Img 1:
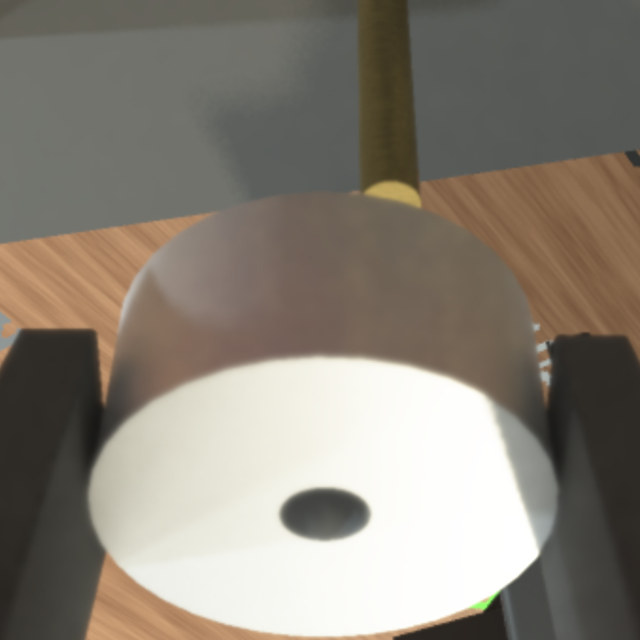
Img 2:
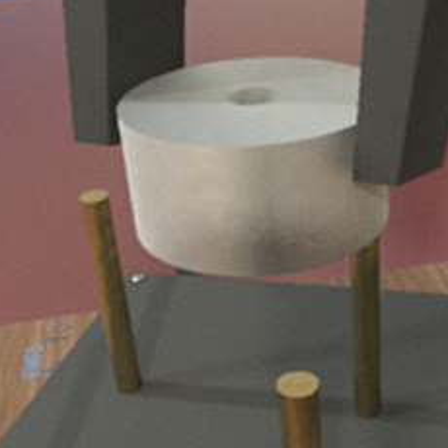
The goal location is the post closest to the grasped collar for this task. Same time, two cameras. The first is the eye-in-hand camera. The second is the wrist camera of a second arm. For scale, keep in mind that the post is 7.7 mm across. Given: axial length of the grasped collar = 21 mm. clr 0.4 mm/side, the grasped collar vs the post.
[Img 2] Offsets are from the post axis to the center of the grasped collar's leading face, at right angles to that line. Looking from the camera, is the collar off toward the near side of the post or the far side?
Far side
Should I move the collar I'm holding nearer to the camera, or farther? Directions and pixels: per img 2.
I should move it nearer.
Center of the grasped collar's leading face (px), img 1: (327, 347)
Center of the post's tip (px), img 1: (390, 205)
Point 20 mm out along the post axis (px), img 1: (394, 320)
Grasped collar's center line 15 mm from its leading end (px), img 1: (326, 462)
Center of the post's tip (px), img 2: (297, 384)
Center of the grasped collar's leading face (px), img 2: (263, 215)
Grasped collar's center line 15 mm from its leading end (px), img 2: (256, 132)
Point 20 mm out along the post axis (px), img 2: (290, 288)
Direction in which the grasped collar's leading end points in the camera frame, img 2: [0.05, 0.86, 0.51]
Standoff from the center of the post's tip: 30 mm
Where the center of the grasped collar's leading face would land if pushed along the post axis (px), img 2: (275, 357)
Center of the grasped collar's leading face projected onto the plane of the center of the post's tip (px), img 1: (330, 167)
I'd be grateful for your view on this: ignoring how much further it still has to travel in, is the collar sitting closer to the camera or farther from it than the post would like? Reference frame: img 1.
closer
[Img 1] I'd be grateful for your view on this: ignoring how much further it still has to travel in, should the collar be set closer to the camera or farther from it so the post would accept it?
farther
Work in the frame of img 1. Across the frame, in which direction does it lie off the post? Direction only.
left
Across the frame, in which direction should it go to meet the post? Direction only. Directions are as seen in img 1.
right
